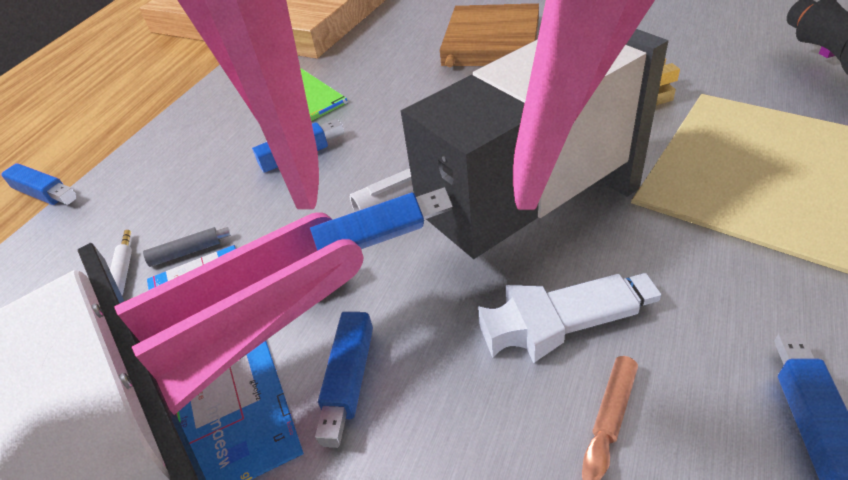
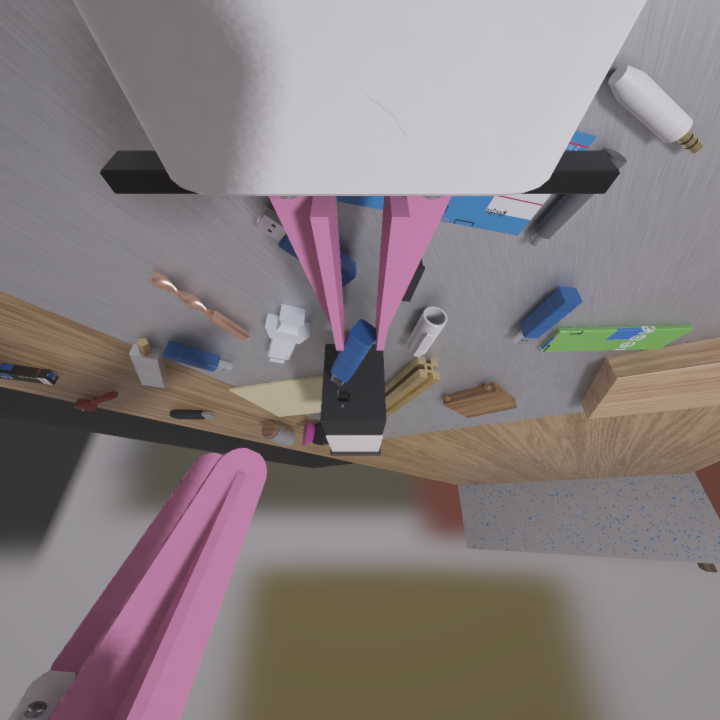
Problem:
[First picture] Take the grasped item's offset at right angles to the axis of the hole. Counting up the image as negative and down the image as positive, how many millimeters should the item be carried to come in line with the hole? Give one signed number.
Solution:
-9 mm
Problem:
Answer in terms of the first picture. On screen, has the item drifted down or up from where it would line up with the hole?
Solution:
Down
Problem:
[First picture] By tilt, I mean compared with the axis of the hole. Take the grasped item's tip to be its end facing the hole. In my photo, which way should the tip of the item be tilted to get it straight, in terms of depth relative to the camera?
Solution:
Away from the camera
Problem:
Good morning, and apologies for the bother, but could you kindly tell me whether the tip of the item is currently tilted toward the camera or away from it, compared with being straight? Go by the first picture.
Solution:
Toward
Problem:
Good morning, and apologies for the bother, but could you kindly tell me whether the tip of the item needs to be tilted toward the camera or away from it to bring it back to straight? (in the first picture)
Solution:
Away
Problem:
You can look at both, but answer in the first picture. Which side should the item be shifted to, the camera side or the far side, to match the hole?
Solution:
The camera side, 5 mm.
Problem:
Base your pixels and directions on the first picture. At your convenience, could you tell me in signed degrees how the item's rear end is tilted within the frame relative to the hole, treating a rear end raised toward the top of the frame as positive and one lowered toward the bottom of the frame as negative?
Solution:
+10.9°
